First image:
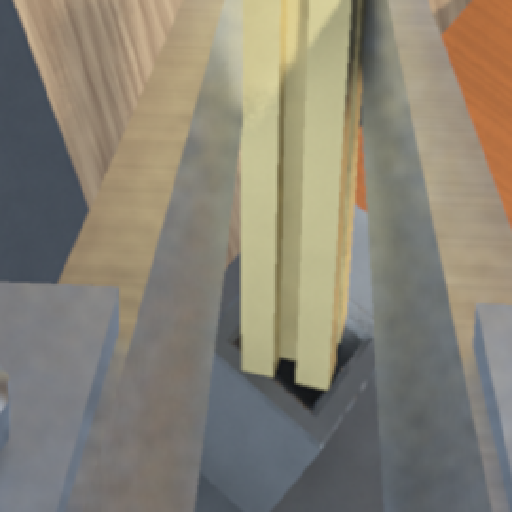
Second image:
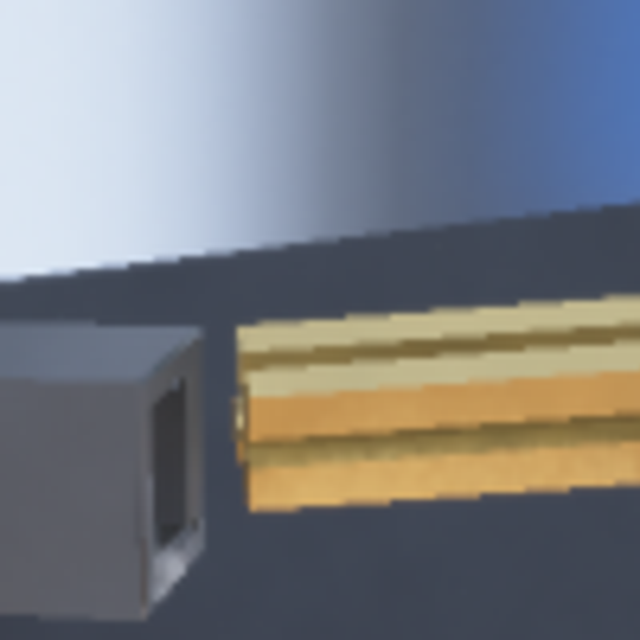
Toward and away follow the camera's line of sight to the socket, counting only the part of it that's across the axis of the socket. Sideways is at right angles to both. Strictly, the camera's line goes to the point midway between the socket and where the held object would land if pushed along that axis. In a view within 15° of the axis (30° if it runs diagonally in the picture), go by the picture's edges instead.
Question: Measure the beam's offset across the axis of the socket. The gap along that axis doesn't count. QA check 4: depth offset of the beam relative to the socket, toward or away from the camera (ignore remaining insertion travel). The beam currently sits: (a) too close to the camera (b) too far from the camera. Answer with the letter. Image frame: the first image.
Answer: a
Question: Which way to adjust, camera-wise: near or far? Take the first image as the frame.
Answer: Far.
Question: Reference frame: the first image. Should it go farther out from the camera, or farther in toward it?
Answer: Farther out from the camera, 4.3 mm.
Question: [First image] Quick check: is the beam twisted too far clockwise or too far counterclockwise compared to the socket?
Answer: counterclockwise
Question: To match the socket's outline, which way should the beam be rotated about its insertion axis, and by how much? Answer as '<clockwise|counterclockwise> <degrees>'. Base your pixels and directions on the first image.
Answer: clockwise 19
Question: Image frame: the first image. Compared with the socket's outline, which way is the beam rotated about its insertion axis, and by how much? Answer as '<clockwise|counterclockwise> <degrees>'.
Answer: counterclockwise 19
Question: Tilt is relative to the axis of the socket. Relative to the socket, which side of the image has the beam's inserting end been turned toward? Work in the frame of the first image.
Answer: Right
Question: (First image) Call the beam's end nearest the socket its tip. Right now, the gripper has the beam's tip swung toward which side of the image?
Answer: Right
